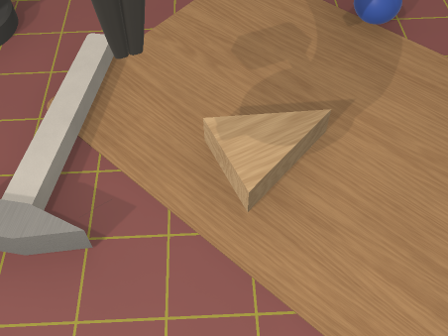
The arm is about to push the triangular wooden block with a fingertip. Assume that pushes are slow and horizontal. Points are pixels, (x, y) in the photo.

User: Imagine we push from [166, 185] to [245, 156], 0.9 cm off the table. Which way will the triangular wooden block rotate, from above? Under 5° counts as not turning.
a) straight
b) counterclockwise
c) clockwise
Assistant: a
